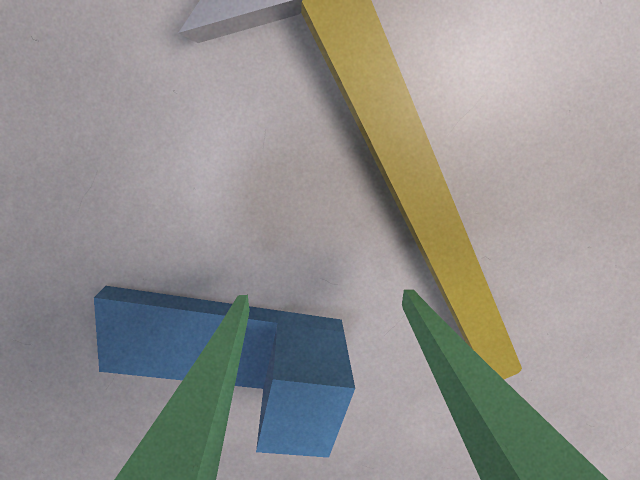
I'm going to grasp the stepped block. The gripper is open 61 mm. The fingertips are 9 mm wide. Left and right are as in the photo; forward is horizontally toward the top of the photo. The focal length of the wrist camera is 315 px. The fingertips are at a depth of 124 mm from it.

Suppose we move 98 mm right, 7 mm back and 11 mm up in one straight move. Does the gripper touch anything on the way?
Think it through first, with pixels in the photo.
Path of the gripper's tip: (326, 299) to (579, 322)
Height above the table: 38 mm to 49 mm
Nothing is in the way.
Answer: No
